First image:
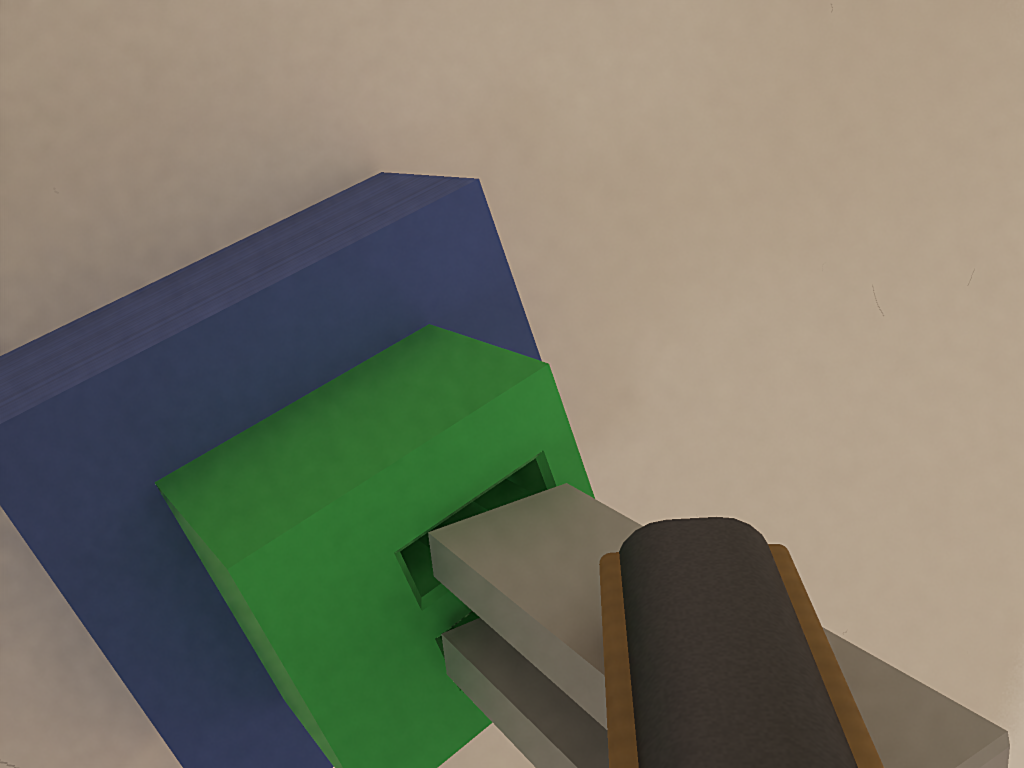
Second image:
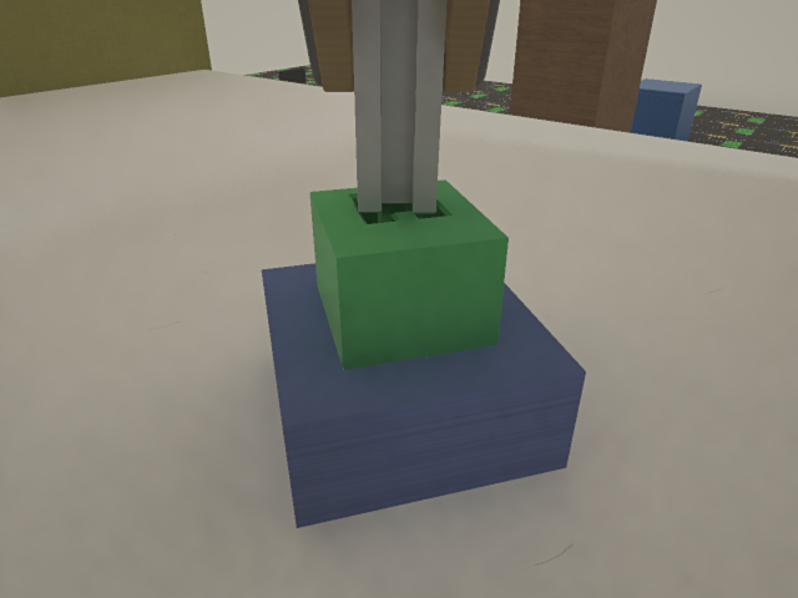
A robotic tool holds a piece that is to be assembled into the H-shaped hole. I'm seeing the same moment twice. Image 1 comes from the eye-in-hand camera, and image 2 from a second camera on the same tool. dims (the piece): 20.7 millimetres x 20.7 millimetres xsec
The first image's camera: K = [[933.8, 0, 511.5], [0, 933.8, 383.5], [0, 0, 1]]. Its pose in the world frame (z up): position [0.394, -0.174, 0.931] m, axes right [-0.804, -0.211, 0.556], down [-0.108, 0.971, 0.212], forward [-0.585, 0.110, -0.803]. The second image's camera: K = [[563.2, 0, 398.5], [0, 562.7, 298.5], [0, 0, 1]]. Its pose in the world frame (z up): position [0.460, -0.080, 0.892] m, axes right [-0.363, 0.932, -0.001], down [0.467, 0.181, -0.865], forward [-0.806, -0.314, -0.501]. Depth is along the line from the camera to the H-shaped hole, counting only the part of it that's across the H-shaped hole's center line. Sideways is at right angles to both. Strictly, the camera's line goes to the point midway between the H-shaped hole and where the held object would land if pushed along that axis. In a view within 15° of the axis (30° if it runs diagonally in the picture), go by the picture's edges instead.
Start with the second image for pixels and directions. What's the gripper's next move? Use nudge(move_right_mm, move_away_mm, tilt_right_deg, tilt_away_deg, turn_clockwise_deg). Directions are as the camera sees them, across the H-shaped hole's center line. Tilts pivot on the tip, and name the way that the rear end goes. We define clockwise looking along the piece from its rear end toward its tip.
nudge(0.2, 0.5, -1, 2, -15)
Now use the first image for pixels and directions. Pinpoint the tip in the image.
[504, 575]
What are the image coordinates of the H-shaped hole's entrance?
[501, 571]
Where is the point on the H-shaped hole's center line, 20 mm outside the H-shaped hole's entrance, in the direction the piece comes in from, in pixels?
[595, 635]
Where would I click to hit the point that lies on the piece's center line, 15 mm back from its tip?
[570, 626]
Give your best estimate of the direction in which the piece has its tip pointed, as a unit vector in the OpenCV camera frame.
[-0.52, -0.23, 0.82]
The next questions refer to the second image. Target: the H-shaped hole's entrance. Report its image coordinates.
[397, 204]
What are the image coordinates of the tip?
[397, 199]
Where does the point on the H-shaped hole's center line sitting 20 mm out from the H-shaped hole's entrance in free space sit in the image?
[397, 132]
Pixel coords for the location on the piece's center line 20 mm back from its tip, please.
[397, 127]
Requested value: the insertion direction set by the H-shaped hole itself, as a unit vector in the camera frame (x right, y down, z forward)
[0.00, 0.87, 0.50]
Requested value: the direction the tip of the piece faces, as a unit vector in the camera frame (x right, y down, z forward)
[-0.01, 0.84, 0.54]
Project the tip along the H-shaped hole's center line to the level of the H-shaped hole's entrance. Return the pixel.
[397, 204]
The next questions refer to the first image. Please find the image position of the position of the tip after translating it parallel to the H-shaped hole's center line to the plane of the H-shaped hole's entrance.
[498, 570]
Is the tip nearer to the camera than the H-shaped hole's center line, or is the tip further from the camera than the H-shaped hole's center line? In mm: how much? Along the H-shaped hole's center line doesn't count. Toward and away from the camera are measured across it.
Nearer, 1 mm
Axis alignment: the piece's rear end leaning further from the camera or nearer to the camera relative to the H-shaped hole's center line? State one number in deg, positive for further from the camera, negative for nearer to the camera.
-1.0
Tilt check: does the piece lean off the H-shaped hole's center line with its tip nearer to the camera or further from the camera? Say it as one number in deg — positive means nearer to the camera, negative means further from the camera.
-1.0
